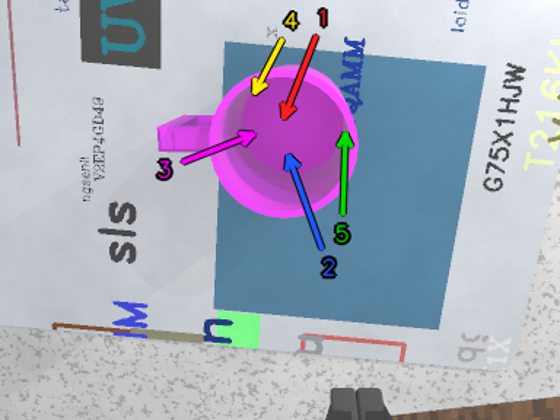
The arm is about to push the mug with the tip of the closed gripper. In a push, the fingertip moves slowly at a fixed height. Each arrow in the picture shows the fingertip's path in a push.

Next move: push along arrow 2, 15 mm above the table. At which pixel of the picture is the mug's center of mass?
(277, 131)

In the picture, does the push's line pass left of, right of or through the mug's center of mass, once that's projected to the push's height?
Through it

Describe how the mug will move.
It slides along with almost no turn.
